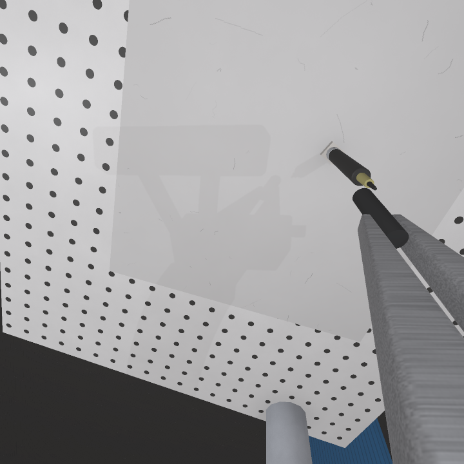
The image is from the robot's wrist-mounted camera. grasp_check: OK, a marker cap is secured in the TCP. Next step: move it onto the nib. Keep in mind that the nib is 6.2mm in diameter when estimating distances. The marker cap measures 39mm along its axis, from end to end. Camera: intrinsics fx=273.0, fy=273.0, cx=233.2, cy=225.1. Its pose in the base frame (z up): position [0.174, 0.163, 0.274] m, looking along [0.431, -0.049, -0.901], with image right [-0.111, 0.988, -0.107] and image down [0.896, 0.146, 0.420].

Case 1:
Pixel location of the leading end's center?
x=362, y=196
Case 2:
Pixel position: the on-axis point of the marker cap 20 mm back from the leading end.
x=377, y=215
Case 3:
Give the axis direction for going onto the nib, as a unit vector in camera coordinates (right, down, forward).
[0.11, -0.42, 0.90]
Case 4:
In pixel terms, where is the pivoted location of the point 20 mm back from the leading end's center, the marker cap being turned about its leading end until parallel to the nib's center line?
x=375, y=209
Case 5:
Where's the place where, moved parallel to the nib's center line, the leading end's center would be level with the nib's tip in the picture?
x=355, y=189
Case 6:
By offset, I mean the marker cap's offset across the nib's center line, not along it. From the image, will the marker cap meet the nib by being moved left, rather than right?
No
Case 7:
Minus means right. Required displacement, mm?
-10.7 mm
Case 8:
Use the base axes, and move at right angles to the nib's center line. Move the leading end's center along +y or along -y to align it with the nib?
+y
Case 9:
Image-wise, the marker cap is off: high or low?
Low
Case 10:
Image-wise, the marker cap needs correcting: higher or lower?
Higher
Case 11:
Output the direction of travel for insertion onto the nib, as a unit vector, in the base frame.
[0.00, 0.00, -1.00]
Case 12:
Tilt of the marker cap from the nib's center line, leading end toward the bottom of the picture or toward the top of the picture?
up
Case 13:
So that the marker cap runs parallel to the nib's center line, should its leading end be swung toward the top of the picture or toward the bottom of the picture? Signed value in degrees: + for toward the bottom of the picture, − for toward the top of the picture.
9
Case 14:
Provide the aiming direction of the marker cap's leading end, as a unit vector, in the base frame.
[-0.15, -0.10, -0.98]
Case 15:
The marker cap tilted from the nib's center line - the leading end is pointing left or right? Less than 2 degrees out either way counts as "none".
left
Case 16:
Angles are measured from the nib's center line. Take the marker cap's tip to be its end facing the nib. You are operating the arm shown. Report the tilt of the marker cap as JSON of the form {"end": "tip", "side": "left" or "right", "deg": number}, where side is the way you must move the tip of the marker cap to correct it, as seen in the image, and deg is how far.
{"end": "tip", "side": "right", "deg": 5}
